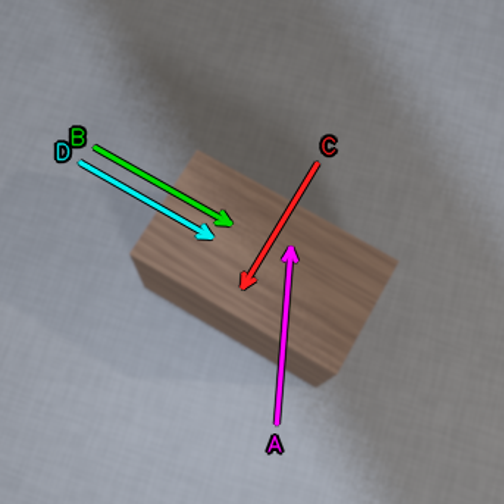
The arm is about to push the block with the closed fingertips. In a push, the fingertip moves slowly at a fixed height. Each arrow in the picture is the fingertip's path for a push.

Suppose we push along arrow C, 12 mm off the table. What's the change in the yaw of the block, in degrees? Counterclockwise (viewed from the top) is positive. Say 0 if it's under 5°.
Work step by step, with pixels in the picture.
The push goes from (317, 163) to (243, 286).
In the picture, it goes mostly down.
The center of mass is at (259, 275). Projected to the push's height, it's at (258, 282).
The push's line passes left of the center of mass.
Pushing down, left of the center of mass, turns it counterclockwise.
Answer: 21
